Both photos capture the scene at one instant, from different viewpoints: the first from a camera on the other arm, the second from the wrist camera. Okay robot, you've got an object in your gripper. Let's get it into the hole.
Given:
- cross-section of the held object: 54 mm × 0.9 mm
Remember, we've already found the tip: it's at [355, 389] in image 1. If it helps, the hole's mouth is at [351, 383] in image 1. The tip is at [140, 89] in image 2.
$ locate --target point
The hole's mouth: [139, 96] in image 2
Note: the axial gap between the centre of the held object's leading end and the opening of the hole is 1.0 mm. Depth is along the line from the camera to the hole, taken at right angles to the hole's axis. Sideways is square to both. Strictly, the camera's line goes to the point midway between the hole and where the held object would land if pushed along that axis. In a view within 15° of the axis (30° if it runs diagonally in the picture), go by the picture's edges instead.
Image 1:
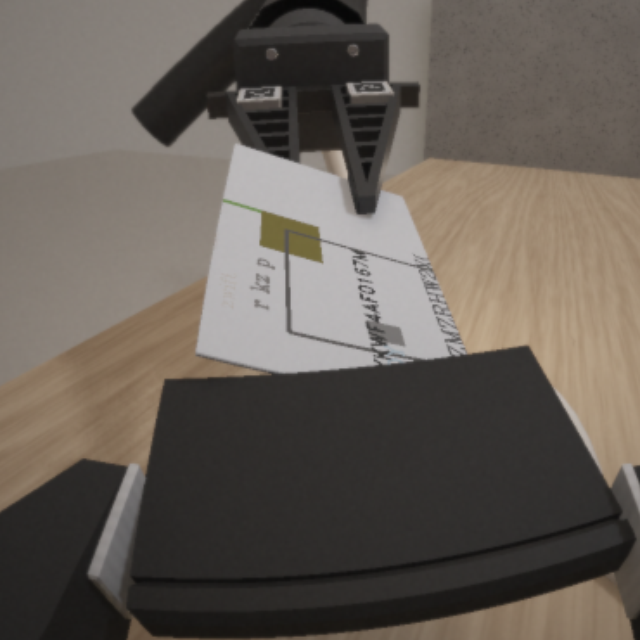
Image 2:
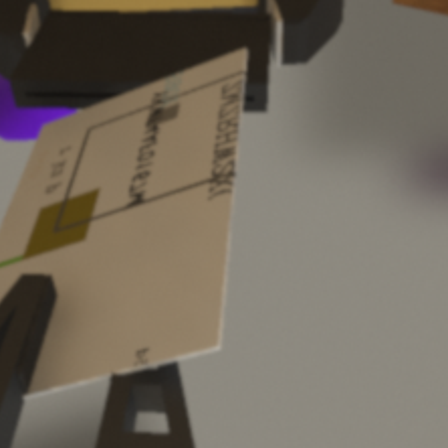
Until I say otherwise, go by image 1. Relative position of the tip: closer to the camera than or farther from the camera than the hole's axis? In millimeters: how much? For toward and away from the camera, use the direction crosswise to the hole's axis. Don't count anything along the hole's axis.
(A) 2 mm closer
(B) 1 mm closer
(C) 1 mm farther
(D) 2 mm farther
D
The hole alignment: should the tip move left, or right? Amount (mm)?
0 mm
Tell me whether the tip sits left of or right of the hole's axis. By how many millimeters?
0 mm
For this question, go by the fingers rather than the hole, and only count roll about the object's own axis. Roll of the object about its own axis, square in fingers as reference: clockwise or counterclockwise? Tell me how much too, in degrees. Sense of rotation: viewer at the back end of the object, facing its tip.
23 deg counterclockwise
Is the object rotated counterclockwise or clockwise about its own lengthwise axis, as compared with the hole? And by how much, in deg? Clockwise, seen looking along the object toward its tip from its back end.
23 deg counterclockwise
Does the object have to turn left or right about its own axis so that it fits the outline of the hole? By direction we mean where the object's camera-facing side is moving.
Left
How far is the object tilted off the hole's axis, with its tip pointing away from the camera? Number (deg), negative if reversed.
3
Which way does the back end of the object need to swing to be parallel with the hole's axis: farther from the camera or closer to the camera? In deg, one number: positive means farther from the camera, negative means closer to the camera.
3
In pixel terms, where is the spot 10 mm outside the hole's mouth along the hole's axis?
[344, 345]
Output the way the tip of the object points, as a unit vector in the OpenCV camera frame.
[0.16, 0.45, -0.88]
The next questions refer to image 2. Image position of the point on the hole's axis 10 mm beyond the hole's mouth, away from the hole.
[132, 118]
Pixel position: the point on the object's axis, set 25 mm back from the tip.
[123, 152]
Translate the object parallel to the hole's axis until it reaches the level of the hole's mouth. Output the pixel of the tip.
[141, 87]
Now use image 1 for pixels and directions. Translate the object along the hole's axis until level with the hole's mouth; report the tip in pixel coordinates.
[356, 393]
